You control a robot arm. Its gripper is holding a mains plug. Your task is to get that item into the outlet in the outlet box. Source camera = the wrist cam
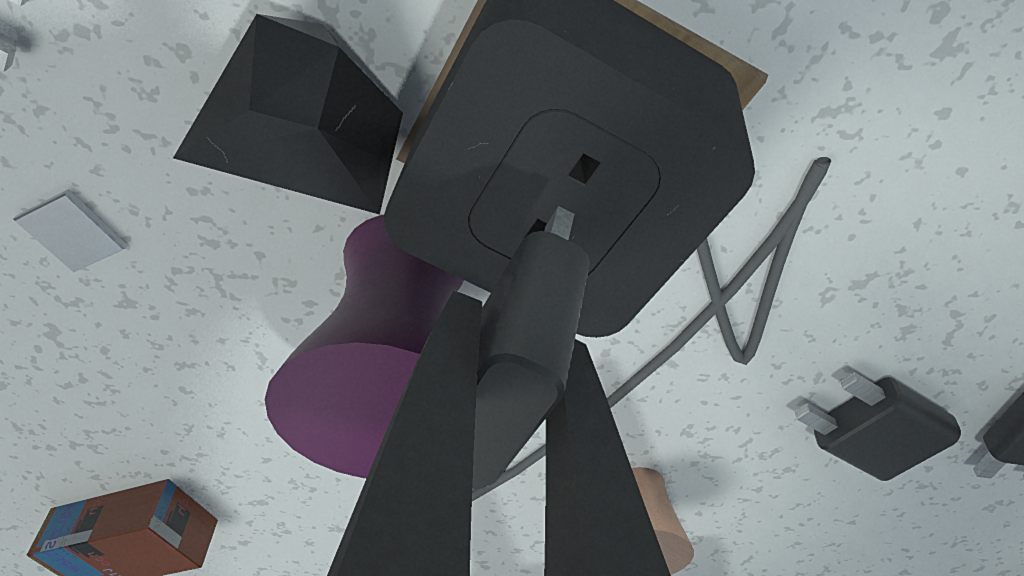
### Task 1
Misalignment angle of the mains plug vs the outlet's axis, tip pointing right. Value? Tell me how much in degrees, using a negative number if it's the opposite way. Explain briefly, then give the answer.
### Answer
Tip at (539, 252)
50 mm back along its center line: (493, 415)
If it were straight, that would be at (514, 417)
The difference has a component of 21.7 px left
At about 5.49 px/mm, that's 21.7 / 5.49 = 4.0 mm
Its tail end leans asin(4.0 / 50) = 5° that way, so its tip points right
Answer: 5
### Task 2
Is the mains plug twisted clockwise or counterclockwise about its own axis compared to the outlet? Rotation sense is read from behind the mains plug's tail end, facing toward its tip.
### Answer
counterclockwise
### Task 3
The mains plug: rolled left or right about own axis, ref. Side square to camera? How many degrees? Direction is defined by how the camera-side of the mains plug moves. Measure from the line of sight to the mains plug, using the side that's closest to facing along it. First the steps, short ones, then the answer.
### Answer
Across its tip, its midline runs from (531, 248) to (546, 256)
Square to the camera, that would run from (530, 250) to (547, 254)
So it's rolled about 13° right
Answer: right, 13°
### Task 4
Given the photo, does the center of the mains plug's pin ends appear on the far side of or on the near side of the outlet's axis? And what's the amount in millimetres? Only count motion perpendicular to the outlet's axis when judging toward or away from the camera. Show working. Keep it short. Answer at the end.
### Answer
Tip at (539, 252), outlet at (560, 202)
Gap along the axis ≈ 18.7 mm
Pushed straight in, it lands at (545, 207)
Its miss has a component of 6.3 px to the far side
Scale that way ≈ 3.38 px/mm
Offset = 6.3 / 3.38 = 1.9 mm
Answer: far side, 1.9 mm
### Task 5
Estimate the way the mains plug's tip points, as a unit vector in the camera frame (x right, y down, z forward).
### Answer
[0.19, -0.63, 0.75]
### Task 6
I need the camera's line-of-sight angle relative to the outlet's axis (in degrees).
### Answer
34°
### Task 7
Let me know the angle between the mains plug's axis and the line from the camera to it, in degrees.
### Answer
38°
